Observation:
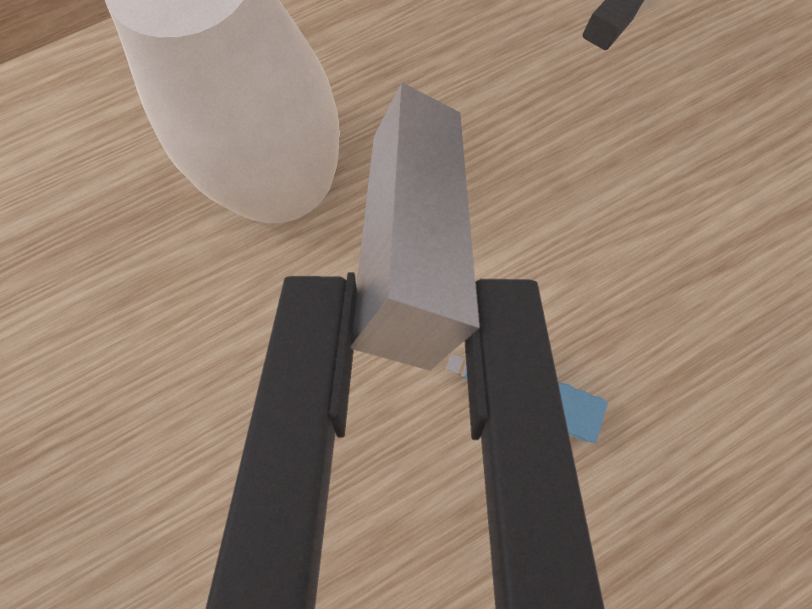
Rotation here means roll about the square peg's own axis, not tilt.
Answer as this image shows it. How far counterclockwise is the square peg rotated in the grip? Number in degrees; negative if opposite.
-27

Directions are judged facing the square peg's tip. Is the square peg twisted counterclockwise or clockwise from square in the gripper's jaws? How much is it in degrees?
counterclockwise, 27°

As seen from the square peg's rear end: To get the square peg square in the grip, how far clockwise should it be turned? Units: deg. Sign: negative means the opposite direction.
-27

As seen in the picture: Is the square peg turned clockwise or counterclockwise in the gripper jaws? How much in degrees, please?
clockwise, 27°
